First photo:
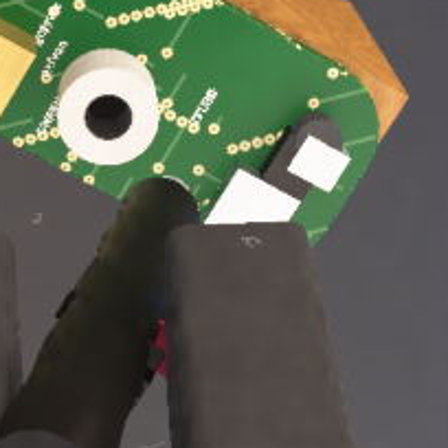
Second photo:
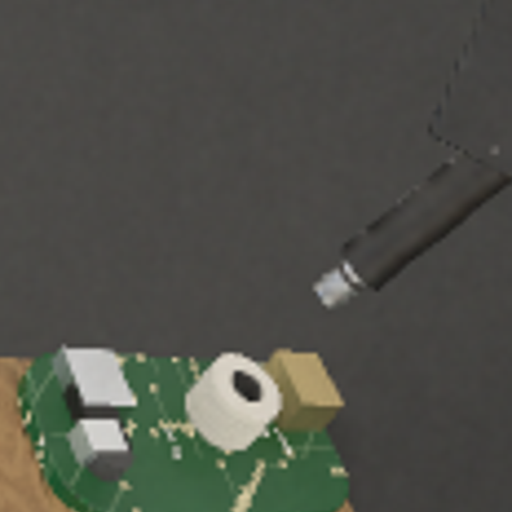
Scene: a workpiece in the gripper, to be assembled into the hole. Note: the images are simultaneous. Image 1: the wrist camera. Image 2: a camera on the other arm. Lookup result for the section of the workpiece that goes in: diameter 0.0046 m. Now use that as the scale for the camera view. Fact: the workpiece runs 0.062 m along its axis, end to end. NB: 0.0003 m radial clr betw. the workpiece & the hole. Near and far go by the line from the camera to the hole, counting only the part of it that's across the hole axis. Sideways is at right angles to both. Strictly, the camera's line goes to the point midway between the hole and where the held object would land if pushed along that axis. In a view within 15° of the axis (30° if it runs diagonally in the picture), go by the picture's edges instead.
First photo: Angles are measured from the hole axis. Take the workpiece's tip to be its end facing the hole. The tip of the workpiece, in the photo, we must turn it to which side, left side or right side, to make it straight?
left
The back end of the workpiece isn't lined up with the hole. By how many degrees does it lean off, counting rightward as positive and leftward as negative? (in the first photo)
-10°
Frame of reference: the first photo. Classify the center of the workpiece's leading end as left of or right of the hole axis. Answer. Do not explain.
Right
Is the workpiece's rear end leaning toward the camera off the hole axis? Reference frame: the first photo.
Yes
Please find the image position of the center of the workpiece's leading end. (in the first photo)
[168, 197]
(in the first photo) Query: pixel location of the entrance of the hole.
[108, 117]
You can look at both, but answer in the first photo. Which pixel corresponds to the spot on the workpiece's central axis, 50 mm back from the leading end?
[75, 402]
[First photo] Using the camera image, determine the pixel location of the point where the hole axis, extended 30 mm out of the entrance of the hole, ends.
[116, 228]
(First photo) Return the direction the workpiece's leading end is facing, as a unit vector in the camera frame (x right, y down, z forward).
[0.17, -0.09, 0.98]
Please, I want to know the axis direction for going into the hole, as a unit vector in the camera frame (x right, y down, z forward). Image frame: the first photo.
[-0.02, -0.22, 0.97]
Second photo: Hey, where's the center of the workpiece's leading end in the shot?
[326, 295]
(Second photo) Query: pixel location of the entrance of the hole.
[247, 386]
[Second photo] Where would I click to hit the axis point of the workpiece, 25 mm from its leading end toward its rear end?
[465, 182]
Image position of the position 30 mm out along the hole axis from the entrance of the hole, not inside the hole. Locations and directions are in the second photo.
[368, 250]
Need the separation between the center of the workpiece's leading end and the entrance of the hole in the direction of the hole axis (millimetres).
23.5 mm
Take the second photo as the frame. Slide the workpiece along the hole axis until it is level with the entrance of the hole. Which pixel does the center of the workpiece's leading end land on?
[231, 402]
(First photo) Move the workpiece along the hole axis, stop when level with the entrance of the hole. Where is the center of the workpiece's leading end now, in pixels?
[154, 114]
